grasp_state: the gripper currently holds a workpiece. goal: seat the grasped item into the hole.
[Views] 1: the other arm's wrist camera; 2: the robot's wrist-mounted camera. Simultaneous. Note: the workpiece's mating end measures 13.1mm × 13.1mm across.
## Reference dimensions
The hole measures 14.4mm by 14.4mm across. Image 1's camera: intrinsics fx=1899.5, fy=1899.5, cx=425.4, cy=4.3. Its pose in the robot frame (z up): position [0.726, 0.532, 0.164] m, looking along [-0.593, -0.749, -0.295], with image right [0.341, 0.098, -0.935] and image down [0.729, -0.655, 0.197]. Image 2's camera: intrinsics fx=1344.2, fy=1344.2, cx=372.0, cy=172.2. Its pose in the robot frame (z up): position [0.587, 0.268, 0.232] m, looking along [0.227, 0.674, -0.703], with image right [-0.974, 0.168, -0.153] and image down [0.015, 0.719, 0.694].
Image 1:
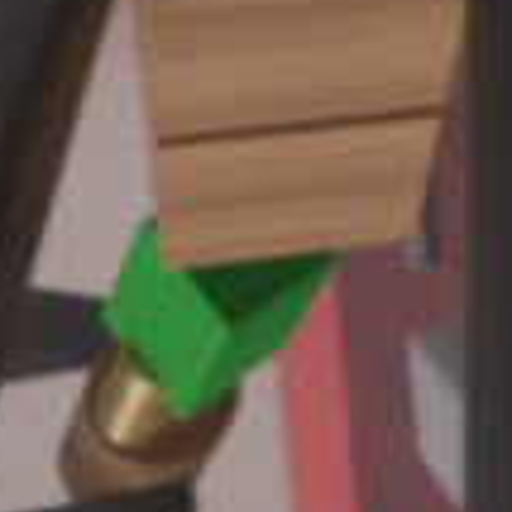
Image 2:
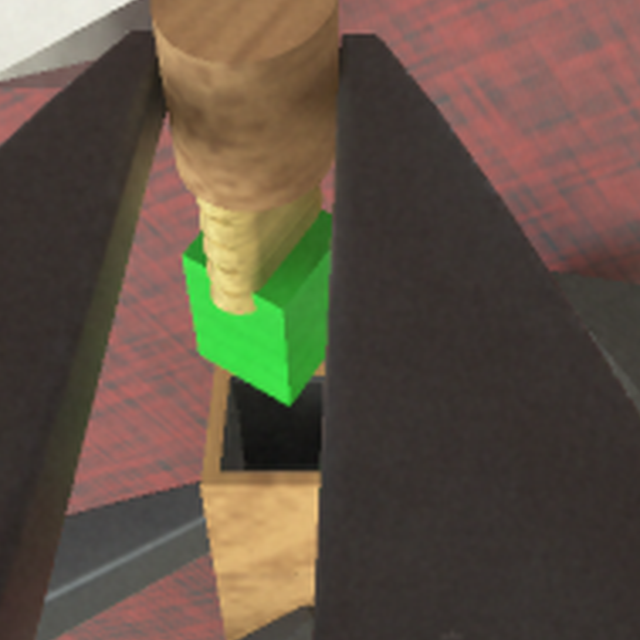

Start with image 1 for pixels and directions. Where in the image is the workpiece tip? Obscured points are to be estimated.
x=241, y=239

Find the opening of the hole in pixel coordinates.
x=271, y=141

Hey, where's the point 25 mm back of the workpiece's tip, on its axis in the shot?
x=188, y=343

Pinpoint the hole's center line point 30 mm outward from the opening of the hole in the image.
x=260, y=291

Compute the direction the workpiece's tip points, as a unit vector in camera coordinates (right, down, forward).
[0.29, -0.51, -0.81]

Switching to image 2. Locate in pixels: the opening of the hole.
x=284, y=422

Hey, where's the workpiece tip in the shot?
x=275, y=342

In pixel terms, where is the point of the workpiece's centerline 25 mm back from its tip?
x=265, y=222

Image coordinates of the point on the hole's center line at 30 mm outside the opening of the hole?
x=269, y=261

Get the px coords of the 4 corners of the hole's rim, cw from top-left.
x=233, y=379, x=340, y=379, x=337, y=467, x=224, y=467

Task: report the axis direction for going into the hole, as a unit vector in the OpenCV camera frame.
[0.01, 0.75, 0.67]

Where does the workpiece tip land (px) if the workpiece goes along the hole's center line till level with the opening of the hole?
x=284, y=434

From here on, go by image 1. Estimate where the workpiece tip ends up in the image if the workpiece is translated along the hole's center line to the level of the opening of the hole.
x=245, y=143

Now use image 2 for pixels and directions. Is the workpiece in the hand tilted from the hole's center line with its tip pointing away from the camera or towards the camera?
away

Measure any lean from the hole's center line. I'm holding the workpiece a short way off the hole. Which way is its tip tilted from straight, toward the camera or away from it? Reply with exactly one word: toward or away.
away

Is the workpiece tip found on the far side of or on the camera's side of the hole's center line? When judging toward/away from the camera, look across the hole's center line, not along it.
camera's side

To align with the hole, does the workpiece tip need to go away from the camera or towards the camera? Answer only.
away

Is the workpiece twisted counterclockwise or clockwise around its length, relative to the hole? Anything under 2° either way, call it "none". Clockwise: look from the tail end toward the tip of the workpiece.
clockwise

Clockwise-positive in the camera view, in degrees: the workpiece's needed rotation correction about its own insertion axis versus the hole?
-31.2°

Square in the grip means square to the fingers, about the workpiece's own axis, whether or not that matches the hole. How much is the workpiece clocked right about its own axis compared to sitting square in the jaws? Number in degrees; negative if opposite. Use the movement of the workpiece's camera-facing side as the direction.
-31.3

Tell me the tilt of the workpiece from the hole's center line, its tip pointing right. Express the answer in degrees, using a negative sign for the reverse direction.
-0.3
